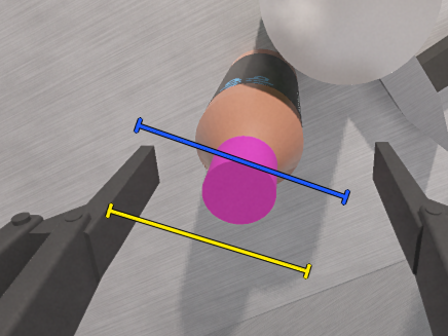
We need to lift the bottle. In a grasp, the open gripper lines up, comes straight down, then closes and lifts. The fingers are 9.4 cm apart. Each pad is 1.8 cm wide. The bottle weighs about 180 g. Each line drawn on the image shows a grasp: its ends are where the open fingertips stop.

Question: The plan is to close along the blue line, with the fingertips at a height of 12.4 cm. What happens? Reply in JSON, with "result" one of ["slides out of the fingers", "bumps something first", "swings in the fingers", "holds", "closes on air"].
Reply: {"result": "holds"}
